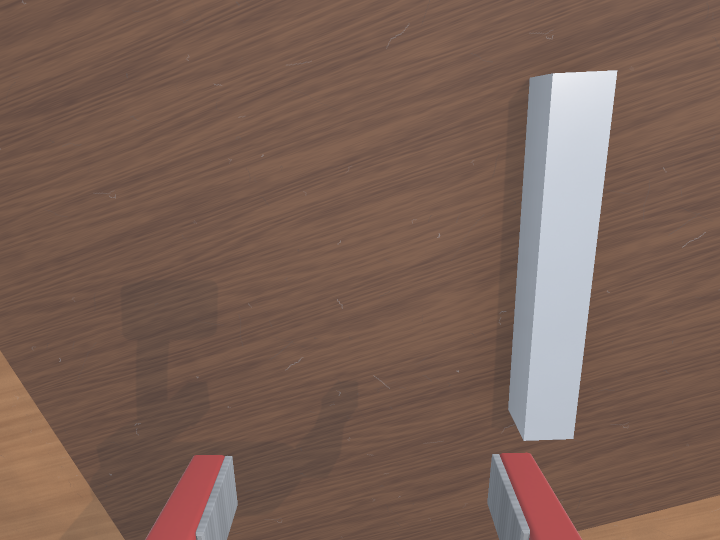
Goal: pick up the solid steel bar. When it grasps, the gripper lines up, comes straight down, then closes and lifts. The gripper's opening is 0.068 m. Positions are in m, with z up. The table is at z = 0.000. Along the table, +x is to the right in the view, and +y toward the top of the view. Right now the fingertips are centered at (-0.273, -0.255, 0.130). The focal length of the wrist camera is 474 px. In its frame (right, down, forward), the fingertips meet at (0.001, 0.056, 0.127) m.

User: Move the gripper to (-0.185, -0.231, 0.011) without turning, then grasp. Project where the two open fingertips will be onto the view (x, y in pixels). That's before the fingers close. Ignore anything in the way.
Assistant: (471, 260) and (610, 259)

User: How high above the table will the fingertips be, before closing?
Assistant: 0.011 m

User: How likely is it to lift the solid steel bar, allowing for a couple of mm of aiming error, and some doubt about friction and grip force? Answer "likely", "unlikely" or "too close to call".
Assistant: likely
